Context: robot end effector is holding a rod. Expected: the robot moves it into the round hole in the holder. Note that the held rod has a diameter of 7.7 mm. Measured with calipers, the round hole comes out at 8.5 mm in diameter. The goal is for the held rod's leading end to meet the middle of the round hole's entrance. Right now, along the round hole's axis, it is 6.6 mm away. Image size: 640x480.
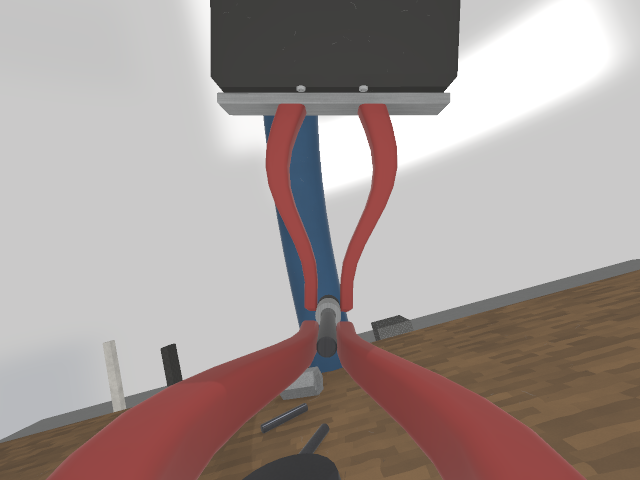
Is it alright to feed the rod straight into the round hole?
Yes. It's lined up and straight, so slide it straight in.
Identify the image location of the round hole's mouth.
[328, 315]
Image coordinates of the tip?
[328, 319]
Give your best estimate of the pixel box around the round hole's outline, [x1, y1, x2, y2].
[320, 307, 335, 323]
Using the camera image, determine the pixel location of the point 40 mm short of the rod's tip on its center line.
[327, 341]
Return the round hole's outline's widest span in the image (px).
16 px
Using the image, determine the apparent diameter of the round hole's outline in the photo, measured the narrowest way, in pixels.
15 px
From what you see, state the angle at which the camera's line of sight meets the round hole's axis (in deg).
12 deg
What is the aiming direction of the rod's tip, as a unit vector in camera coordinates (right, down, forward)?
[0.04, 0.04, 1.00]
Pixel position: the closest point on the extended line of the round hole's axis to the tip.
[328, 318]
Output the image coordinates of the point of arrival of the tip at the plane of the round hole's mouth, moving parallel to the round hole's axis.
[328, 316]
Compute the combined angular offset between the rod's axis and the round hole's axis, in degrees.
0 deg
